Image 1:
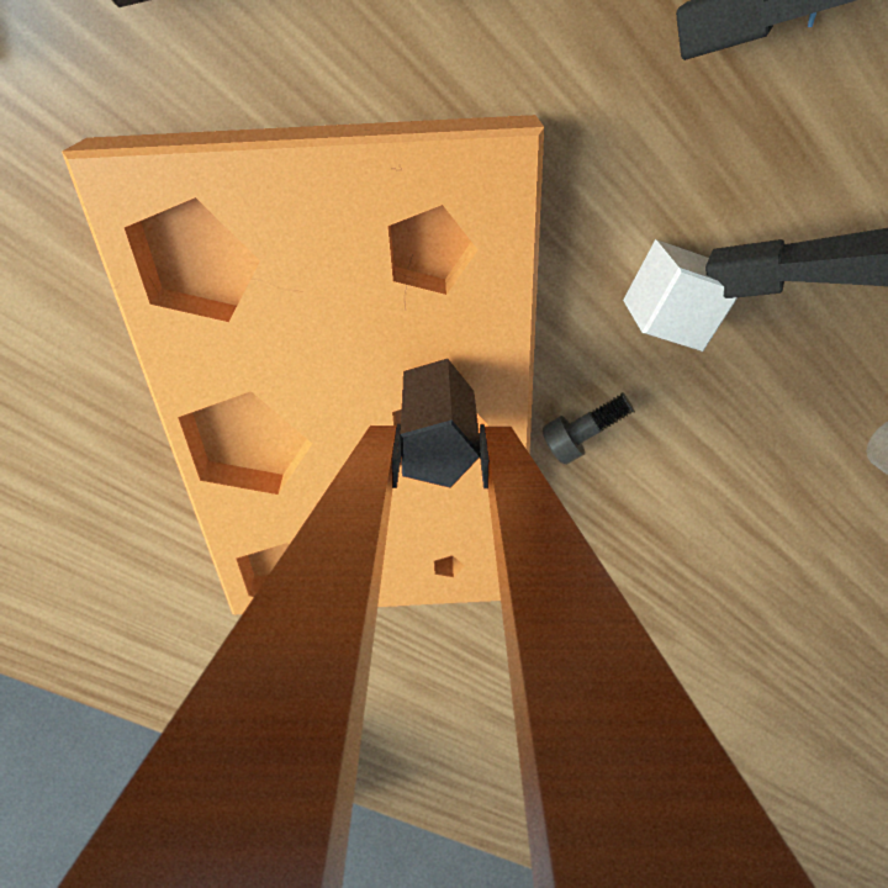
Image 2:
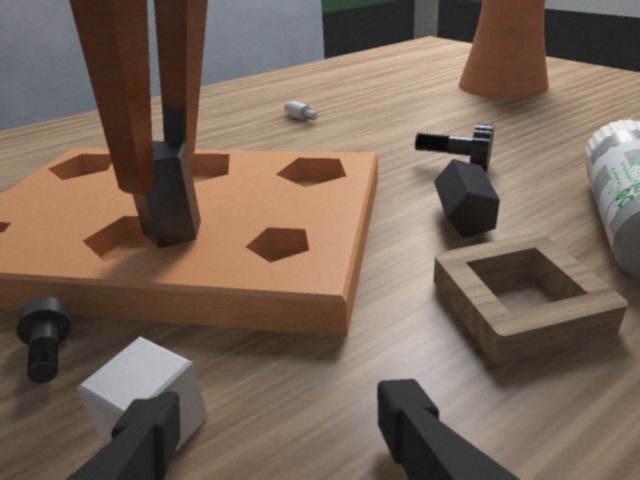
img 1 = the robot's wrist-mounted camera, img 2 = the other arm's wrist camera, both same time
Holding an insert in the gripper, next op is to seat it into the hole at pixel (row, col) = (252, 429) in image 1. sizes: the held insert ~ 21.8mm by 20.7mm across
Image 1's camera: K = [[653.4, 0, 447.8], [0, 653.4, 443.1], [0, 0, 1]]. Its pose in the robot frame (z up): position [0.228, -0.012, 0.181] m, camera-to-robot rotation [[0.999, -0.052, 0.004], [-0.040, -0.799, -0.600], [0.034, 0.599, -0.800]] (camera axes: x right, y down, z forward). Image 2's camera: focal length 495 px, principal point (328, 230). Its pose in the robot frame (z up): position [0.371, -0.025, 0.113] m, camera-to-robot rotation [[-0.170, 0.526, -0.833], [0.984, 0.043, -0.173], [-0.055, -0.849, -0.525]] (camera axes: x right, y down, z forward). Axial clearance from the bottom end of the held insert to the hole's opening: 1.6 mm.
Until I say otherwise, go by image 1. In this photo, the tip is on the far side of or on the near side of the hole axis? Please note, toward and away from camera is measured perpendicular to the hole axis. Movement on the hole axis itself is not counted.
Far side
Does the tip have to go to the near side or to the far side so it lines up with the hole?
Near side
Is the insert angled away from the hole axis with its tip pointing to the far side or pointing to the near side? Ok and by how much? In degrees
1° to the far side
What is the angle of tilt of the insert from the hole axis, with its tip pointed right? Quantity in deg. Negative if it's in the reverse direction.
0
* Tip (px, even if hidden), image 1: (435, 389)
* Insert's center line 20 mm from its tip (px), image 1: (436, 427)
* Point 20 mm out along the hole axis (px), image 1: (430, 283)
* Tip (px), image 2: (174, 233)
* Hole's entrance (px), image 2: (279, 242)
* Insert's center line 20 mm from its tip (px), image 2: (163, 185)
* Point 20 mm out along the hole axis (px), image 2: (273, 193)
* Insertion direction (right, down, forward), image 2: [0.05, 0.85, 0.52]
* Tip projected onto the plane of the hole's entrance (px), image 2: (175, 236)
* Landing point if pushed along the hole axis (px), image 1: (435, 386)
